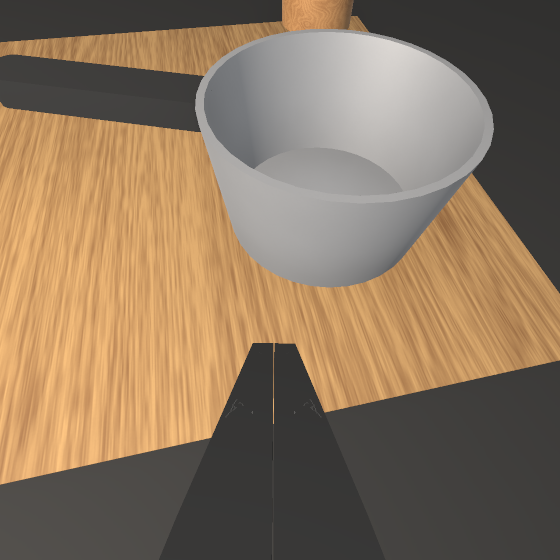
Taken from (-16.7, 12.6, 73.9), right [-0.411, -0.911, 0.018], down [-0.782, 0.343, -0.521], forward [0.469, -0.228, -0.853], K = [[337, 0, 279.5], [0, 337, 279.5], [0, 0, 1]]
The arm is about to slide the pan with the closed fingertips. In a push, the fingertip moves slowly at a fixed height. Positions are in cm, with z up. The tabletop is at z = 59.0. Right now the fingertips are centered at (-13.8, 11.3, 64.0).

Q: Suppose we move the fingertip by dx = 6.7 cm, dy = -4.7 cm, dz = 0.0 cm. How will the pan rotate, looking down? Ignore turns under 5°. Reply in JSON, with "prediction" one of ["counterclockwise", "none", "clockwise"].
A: {"prediction": "none"}

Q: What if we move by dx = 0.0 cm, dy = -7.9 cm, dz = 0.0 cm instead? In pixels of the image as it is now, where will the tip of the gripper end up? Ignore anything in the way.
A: (478, 272)

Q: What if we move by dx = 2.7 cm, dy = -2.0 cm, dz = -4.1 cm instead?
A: (290, 319)

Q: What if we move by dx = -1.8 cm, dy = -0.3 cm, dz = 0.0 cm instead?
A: (308, 415)
